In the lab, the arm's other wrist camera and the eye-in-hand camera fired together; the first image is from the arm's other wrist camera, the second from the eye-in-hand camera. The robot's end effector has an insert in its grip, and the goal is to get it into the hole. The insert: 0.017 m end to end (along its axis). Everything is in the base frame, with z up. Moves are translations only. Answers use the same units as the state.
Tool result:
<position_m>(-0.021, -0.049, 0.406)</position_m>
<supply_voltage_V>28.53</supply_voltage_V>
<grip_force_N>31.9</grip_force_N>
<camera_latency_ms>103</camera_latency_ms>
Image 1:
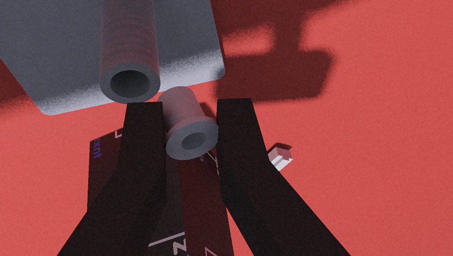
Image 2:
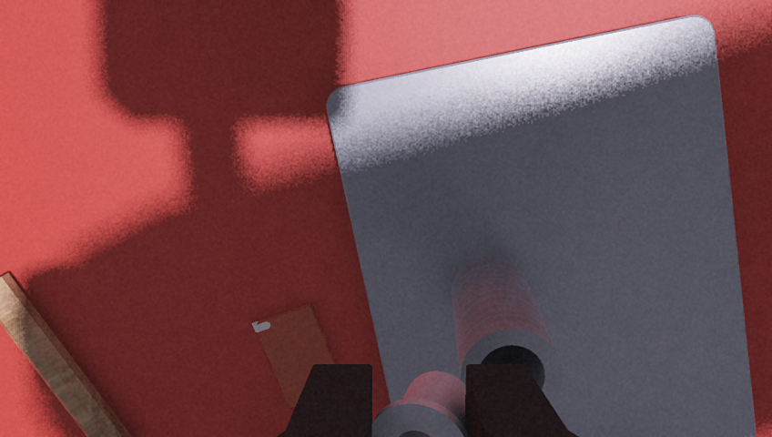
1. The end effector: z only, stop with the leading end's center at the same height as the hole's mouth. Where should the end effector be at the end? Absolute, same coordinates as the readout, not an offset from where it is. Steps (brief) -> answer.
Now at (-0.021, -0.049, 0.406)
Move by (0.000, 0.000, -0.010)
x: -0.021 + 0.000 = -0.021
y: -0.049 + 0.000 = -0.049
z: 0.406 - 0.010 = 0.396
So: (-0.021, -0.049, 0.396)
